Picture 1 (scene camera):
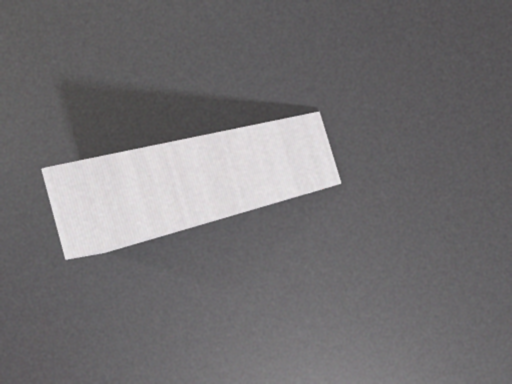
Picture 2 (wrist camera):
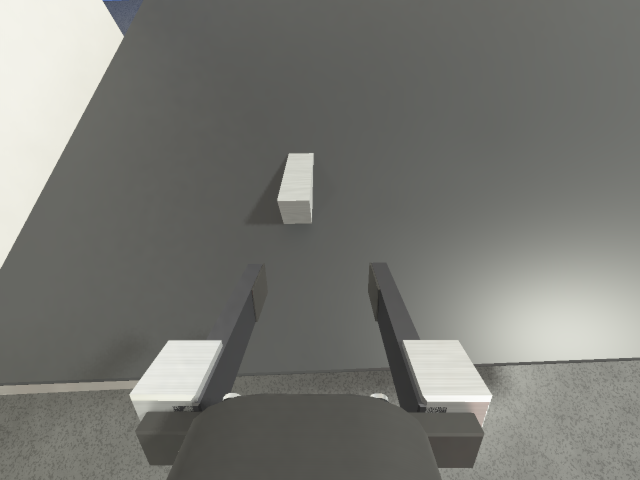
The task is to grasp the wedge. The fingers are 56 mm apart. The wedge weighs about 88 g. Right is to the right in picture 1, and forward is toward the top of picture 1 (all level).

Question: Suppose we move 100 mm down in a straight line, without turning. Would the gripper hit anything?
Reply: No.
